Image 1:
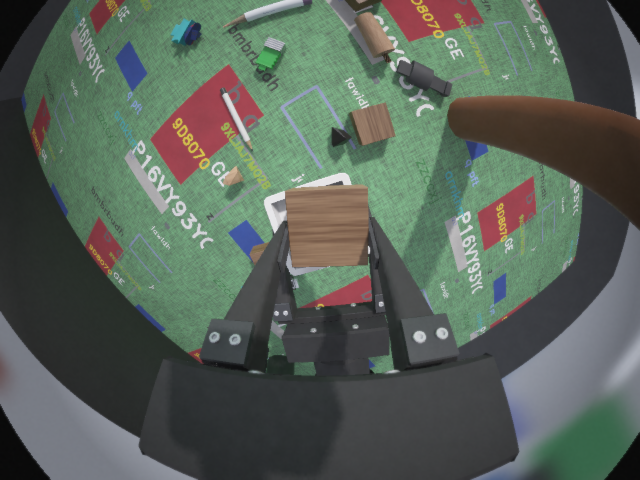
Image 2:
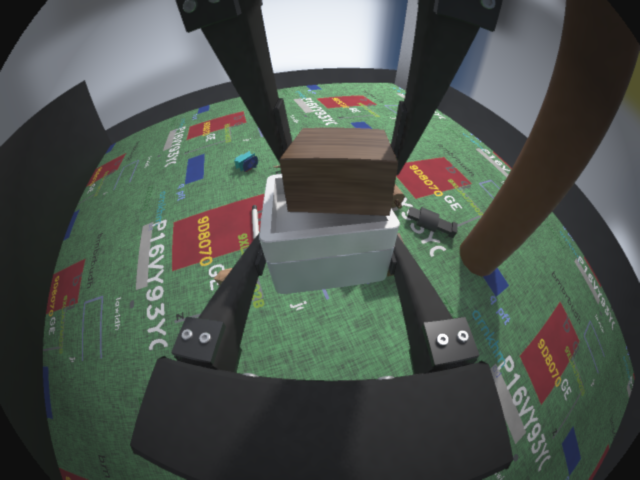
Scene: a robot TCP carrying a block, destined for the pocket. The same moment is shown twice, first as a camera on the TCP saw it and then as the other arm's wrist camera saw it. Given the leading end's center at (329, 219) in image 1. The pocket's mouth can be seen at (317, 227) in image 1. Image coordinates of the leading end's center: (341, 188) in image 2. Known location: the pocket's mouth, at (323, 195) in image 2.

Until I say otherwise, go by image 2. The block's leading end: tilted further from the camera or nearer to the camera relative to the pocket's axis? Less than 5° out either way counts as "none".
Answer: none
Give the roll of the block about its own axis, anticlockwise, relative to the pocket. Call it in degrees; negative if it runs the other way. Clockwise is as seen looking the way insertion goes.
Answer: -15
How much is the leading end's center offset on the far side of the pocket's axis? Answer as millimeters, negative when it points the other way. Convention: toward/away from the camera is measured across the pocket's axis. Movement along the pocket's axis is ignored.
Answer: 4
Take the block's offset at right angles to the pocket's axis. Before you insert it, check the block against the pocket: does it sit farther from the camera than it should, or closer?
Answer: Farther
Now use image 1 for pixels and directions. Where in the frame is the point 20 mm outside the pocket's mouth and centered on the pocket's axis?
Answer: (314, 235)
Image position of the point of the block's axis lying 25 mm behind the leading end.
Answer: (327, 229)
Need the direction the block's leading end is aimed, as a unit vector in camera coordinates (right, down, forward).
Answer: [0.04, -0.29, 0.96]
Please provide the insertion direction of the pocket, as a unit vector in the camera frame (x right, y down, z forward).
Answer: [0.03, -0.28, 0.96]
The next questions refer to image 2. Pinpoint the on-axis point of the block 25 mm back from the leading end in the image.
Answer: (340, 140)
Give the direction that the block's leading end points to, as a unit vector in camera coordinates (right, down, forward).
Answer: [0.03, 0.73, 0.68]
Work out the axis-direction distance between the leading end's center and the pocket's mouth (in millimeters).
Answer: 1 mm
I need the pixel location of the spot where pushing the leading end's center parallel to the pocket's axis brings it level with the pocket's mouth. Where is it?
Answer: (340, 190)
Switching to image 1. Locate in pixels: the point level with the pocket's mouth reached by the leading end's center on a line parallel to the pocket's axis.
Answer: (329, 219)
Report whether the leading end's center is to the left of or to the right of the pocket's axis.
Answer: right
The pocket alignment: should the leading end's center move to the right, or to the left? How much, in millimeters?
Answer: left, 8 mm
